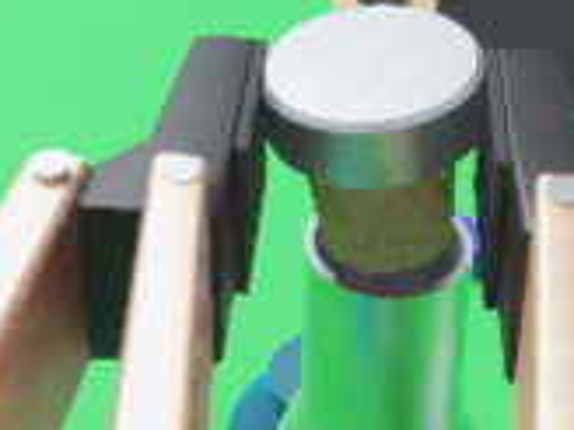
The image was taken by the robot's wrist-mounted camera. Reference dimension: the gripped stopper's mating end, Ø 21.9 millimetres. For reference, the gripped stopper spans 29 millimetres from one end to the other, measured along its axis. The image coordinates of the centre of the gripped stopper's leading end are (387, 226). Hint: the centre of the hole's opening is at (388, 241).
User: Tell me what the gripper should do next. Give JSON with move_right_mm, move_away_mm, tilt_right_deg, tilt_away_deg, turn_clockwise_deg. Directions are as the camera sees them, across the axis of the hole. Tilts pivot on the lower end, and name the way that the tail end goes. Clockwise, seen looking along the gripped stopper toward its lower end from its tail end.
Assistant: {"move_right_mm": 0.2, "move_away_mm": 3.3, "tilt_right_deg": 7, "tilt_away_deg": 3, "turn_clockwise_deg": 0}
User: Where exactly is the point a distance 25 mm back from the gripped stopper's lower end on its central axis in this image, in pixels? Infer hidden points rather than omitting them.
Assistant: (372, 82)
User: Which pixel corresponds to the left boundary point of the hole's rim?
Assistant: (313, 236)
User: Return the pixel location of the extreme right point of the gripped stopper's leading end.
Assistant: (453, 225)
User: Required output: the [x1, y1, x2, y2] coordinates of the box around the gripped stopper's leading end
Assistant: [322, 185, 453, 272]
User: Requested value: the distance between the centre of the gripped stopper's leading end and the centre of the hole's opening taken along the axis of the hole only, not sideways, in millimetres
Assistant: 5.2 mm
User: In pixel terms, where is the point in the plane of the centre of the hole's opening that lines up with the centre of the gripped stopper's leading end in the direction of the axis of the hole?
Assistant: (385, 255)
